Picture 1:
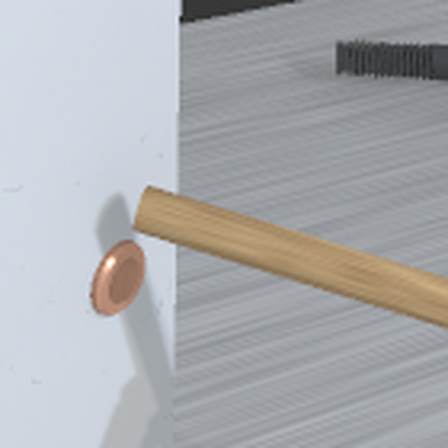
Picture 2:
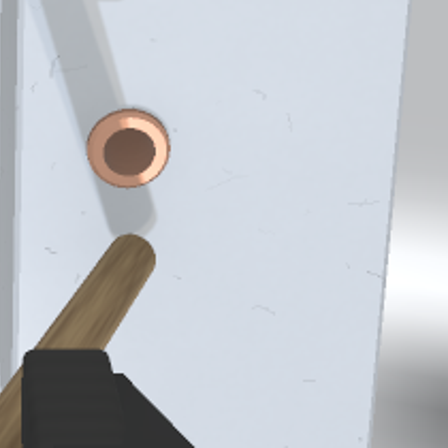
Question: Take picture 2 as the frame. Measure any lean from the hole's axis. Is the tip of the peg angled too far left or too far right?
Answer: Too far right
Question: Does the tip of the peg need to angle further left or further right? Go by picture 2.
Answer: Further left
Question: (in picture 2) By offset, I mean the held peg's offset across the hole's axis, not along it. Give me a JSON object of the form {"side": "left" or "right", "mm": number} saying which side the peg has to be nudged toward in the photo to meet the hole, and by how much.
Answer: {"side": "right", "mm": 2.4}
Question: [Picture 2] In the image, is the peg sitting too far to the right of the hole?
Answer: No
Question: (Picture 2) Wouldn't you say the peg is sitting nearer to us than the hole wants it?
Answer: No
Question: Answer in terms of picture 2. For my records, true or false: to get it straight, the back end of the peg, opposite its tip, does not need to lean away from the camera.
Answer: False
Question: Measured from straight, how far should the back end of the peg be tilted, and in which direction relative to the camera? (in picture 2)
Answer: 15°, away from the camera
